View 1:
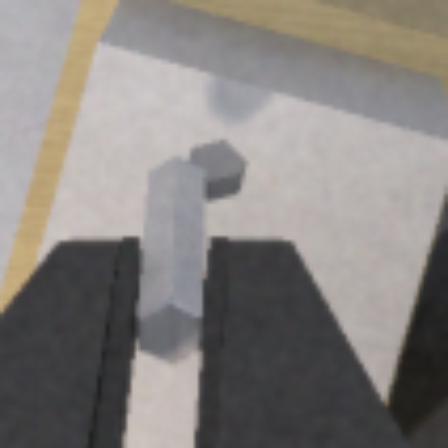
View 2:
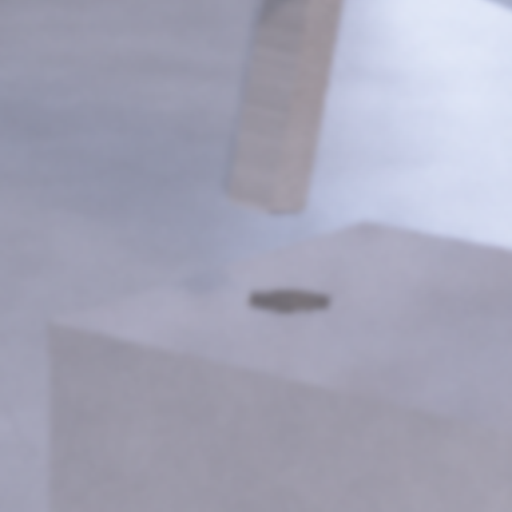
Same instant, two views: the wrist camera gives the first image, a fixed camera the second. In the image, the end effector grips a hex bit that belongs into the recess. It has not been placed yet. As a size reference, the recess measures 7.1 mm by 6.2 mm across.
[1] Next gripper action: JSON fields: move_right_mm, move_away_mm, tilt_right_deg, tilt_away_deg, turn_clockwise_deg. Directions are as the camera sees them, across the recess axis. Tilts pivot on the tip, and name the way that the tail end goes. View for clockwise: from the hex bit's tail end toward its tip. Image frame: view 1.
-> {"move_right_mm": 3.7, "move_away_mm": 0.1, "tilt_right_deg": -4, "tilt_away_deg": -8, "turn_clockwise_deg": 16}
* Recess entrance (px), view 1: (215, 170)
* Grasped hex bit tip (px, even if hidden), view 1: (177, 184)
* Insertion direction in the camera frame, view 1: [0.02, -0.05, 1.00]
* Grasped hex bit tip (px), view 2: (262, 204)
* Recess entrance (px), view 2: (288, 300)
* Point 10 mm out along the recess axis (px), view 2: (291, 170)
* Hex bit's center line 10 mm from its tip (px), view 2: (286, 71)
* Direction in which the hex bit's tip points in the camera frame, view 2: [-0.16, 0.94, 0.29]
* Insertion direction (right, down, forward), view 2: [-0.01, 0.96, 0.28]
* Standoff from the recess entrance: 8.1 mm
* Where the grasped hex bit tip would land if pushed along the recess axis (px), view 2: (260, 311)
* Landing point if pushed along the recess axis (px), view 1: (182, 162)
